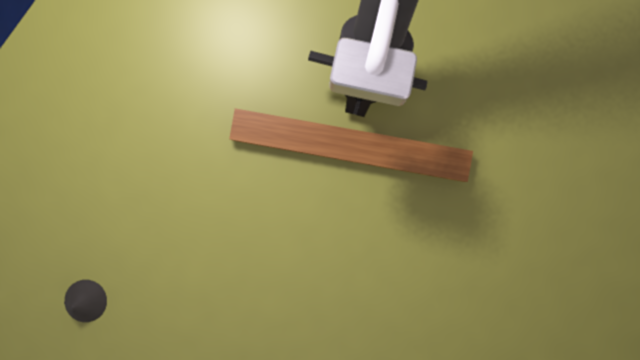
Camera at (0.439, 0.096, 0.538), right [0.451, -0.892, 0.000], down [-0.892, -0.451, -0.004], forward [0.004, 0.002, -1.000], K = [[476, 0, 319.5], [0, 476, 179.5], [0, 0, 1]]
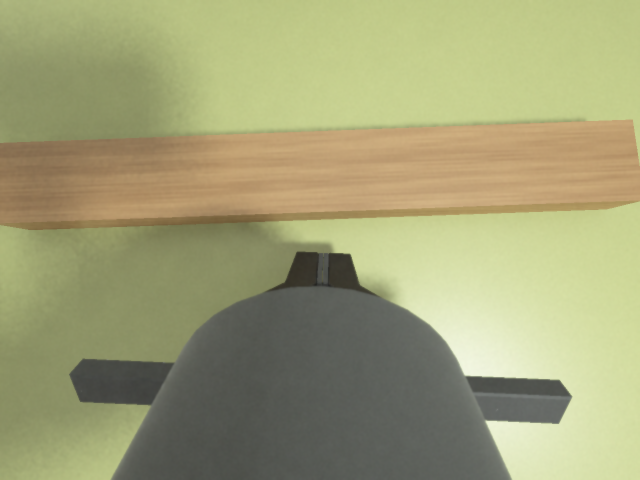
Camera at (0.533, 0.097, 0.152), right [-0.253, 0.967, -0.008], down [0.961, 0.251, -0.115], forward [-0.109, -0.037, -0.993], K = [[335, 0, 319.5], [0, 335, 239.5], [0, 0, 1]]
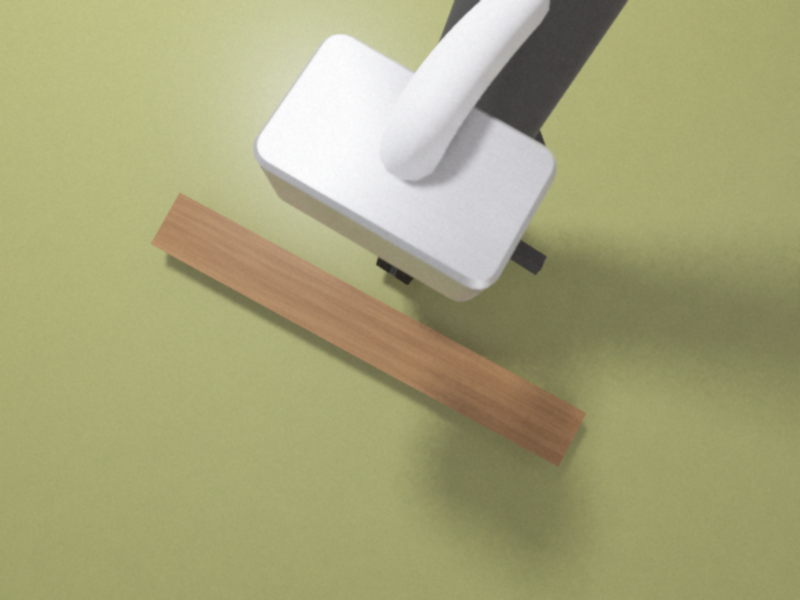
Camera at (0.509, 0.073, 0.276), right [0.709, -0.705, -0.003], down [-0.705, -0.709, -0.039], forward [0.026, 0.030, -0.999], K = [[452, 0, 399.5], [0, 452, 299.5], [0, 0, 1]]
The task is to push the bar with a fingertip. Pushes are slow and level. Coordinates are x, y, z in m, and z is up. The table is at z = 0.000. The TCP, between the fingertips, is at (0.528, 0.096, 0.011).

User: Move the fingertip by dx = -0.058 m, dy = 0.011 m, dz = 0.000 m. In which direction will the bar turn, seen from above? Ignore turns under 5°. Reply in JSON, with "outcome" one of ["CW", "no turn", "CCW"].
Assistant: {"outcome": "CCW"}
